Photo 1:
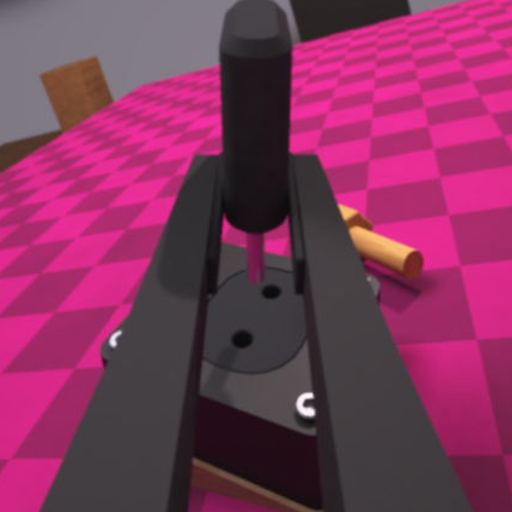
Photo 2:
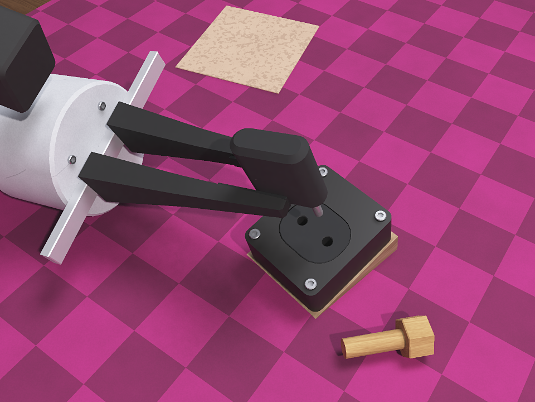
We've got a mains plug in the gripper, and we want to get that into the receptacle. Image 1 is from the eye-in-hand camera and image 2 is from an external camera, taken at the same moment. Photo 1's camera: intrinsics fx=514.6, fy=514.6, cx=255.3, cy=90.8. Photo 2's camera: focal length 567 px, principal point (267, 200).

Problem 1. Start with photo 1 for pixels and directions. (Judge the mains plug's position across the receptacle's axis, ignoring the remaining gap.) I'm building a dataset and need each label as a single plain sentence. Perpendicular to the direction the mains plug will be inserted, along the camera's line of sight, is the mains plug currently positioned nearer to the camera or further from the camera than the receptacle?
It is positioned nearer to the camera.
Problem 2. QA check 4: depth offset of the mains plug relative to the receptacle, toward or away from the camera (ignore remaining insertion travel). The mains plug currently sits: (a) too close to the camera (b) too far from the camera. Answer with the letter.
a
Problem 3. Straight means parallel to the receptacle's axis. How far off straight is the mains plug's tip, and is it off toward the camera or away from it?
6°, away from the camera
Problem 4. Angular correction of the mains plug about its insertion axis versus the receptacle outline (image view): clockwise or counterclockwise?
clockwise
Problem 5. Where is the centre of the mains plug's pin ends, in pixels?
(255, 251)
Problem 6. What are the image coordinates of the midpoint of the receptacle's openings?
(257, 313)
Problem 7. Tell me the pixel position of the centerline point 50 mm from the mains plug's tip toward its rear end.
(255, 70)
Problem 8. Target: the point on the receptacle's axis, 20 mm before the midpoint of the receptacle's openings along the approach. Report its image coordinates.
(251, 253)
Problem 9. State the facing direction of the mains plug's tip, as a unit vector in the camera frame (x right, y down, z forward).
[0.00, 0.91, 0.41]
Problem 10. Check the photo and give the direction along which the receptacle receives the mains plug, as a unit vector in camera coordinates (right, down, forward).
[0.09, 0.94, 0.32]
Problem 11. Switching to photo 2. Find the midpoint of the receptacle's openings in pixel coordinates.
(314, 230)
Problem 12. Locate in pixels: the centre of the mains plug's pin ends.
(301, 209)
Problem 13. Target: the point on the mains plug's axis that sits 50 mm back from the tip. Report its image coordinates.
(274, 157)
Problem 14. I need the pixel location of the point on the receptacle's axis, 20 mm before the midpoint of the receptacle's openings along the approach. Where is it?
(310, 212)
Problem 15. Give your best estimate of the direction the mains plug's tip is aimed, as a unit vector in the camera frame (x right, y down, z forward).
[0.28, 0.46, 0.84]
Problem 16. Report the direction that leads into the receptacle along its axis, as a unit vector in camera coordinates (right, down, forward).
[0.17, 0.51, 0.84]
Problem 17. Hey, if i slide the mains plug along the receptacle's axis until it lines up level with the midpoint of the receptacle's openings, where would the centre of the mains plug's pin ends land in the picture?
(306, 231)
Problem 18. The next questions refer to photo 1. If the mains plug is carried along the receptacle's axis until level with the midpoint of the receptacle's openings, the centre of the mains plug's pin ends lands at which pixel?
(263, 323)
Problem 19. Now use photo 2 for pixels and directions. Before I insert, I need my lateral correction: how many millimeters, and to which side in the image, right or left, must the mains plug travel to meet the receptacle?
4.1 mm, right
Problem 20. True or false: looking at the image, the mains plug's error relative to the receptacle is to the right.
False
